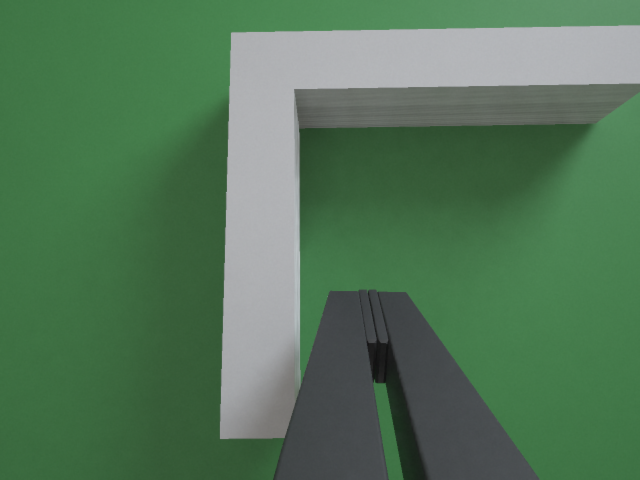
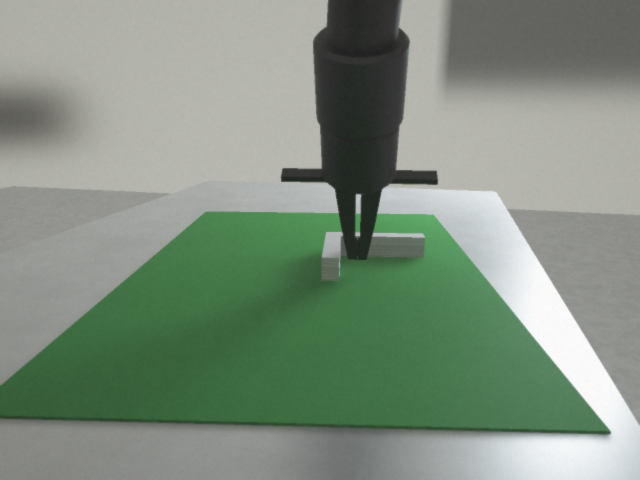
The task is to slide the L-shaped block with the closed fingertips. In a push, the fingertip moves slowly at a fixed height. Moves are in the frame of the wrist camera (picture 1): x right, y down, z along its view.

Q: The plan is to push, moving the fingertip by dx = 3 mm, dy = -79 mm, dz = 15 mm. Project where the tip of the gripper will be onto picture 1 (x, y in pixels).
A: (370, 7)

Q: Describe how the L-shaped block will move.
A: It slides along with almost no turn.

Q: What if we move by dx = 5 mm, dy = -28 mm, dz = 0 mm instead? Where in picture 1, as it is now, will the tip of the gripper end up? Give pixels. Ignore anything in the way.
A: (387, 187)

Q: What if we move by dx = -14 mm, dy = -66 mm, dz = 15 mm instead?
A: (308, 55)

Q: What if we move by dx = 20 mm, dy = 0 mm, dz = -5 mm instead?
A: (459, 311)

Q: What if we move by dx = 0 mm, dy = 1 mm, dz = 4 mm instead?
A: (365, 308)

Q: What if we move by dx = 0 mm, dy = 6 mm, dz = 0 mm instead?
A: (366, 335)
